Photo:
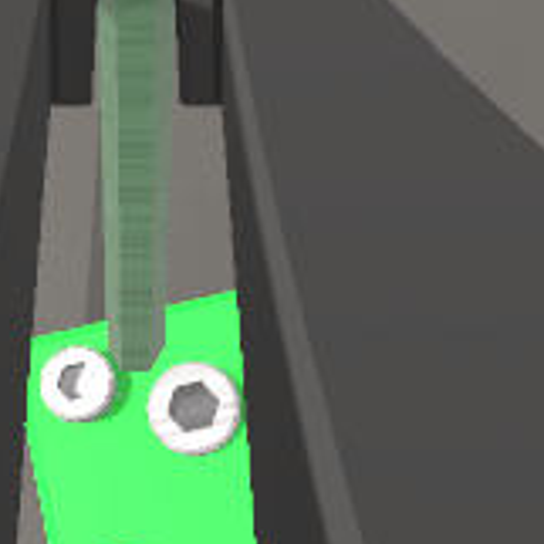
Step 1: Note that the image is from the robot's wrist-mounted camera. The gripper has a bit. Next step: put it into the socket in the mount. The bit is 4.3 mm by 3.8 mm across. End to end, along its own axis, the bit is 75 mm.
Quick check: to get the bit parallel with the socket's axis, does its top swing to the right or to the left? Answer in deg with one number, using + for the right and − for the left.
-6
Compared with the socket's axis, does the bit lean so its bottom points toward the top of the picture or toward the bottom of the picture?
down
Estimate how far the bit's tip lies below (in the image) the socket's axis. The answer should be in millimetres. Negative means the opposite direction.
3
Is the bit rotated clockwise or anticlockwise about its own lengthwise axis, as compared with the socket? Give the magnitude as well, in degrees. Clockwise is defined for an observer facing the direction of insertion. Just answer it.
clockwise, 11 degrees
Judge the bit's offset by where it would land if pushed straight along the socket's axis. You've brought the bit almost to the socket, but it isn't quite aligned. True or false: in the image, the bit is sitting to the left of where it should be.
True
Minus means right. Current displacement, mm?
1 mm
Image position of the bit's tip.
(136, 348)
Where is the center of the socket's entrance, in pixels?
(193, 406)
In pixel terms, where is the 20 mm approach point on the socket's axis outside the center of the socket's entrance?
(170, 357)
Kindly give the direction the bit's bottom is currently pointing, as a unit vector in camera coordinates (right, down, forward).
[0.00, 0.55, 0.84]
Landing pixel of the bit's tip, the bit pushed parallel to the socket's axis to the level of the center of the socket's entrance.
(182, 438)
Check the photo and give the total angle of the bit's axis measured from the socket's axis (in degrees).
12 degrees
